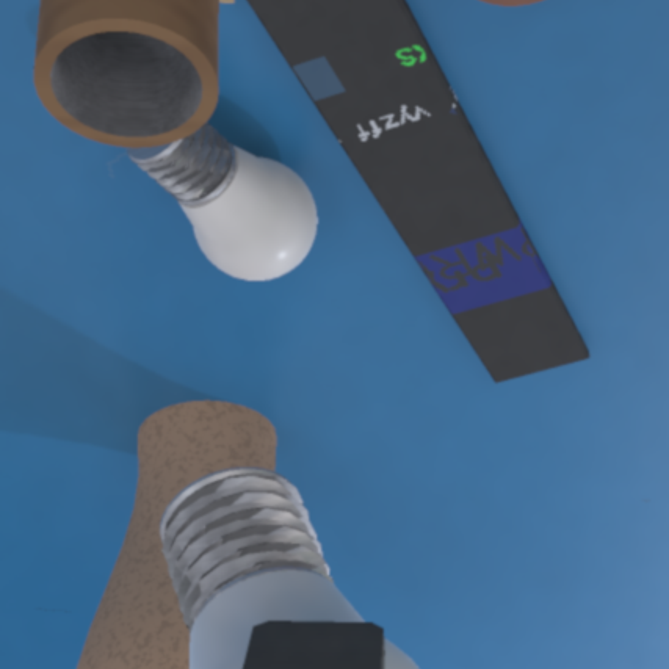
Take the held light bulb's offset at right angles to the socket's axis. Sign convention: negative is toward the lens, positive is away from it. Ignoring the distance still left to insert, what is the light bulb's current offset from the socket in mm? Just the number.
6

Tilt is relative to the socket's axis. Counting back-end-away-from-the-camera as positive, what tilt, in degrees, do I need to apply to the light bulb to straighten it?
16 degrees

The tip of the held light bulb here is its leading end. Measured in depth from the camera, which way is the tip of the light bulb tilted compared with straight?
Away from the camera

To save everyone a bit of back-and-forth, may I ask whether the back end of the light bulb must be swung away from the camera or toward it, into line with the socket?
Away

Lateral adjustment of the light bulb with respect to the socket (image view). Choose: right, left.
Left

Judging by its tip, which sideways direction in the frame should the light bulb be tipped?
Right
